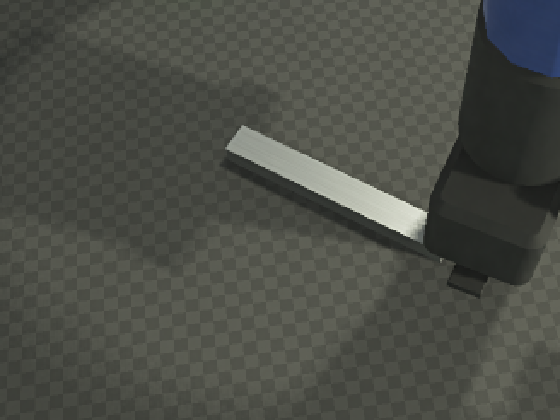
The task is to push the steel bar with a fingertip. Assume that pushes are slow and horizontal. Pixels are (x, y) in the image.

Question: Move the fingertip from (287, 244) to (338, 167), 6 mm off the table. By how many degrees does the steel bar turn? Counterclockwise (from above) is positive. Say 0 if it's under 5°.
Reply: -23
